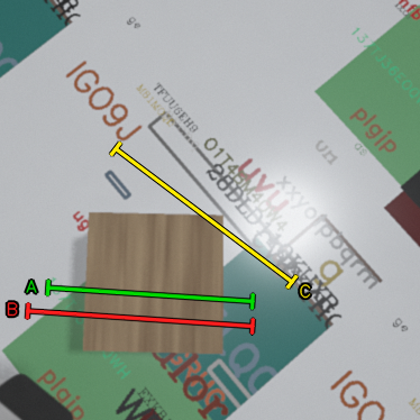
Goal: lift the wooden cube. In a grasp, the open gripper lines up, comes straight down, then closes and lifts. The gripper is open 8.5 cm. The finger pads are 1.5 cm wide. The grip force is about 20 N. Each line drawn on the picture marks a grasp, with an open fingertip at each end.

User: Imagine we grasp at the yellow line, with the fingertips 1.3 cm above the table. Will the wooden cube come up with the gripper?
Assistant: No.
